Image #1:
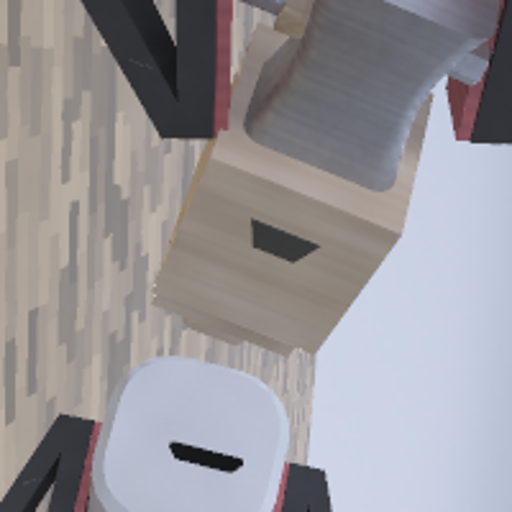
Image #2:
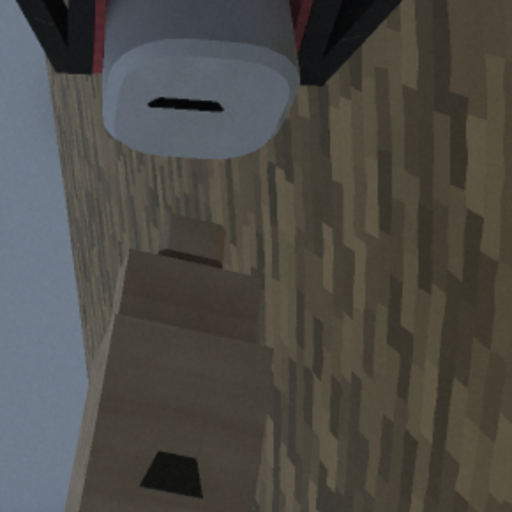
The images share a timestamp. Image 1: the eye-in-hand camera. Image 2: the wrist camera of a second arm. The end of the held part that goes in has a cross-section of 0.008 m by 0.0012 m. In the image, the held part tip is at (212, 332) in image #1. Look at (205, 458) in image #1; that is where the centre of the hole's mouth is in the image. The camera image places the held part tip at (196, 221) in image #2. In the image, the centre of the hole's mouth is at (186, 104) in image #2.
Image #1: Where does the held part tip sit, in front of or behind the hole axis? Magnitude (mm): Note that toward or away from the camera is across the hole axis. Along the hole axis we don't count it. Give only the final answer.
11.2 mm behind

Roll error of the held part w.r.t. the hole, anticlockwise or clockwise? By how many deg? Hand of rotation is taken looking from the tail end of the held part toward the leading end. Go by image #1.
3° clockwise

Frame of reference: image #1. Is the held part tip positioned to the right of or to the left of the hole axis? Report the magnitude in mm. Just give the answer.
2.8 mm left

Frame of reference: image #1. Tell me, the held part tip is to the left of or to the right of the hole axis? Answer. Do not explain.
Left

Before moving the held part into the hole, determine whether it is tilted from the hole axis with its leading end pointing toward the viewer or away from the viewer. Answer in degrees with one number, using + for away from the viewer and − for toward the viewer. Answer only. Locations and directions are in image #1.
1

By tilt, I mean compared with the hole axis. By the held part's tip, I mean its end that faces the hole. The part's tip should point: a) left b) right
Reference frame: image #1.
b

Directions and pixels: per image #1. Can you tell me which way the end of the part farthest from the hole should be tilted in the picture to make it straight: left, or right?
Left
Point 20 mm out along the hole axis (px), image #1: (227, 376)
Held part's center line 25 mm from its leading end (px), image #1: (276, 217)
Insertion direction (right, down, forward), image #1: [-0.01, 0.38, 0.92]
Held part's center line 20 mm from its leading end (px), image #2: (174, 375)
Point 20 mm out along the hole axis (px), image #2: (192, 263)
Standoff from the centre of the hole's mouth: 9.5 mm
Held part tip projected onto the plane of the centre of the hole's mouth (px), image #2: (193, 154)
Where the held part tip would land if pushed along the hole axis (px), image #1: (203, 372)
